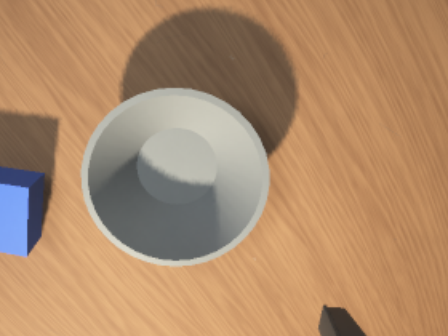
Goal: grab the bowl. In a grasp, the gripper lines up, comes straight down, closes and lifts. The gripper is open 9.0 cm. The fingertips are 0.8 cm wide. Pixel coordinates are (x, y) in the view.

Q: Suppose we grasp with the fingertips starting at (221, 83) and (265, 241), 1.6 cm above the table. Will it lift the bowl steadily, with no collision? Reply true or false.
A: false
